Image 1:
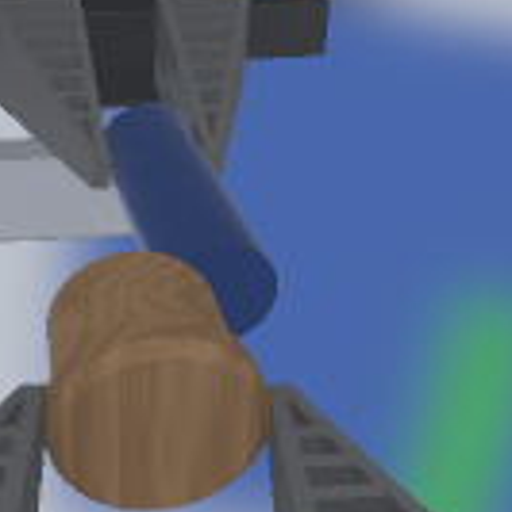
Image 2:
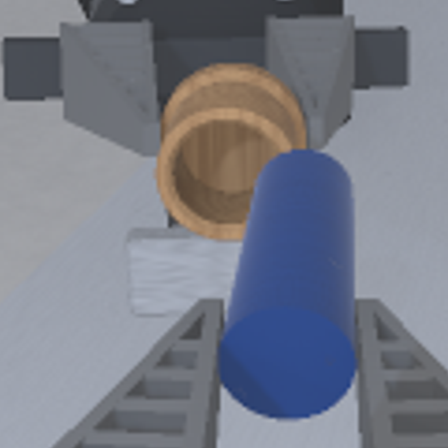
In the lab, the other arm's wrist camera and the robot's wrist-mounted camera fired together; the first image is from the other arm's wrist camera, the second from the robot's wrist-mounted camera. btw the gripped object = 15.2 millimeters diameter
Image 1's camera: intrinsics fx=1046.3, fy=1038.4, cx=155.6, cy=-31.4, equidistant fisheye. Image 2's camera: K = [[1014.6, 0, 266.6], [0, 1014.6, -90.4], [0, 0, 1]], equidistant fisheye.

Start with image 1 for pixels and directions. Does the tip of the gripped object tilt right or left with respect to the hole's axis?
right
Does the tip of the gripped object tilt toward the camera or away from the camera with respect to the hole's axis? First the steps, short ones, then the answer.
Tip at (221, 295)
30 mm back along its center line: (169, 192)
If it were straight, that would be at (181, 197)
The difference has a component of 8.5 px toward the camera
At about 5.7 px/mm, that's 8.5 / 5.7 = 1.5 mm
Its rear end leans asin(1.5 / 30) = 3° that way, so its tip points away from the camera
Answer: away
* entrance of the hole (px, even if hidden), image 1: (132, 323)
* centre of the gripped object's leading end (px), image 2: (303, 194)
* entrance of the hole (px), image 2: (226, 176)
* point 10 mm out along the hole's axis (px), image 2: (223, 200)
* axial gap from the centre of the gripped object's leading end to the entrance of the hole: 0.7 mm
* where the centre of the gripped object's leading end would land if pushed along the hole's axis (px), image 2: (303, 193)
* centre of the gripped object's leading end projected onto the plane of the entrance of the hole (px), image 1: (223, 298)
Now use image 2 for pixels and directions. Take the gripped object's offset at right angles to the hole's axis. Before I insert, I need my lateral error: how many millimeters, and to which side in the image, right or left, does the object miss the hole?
11.8 mm, right
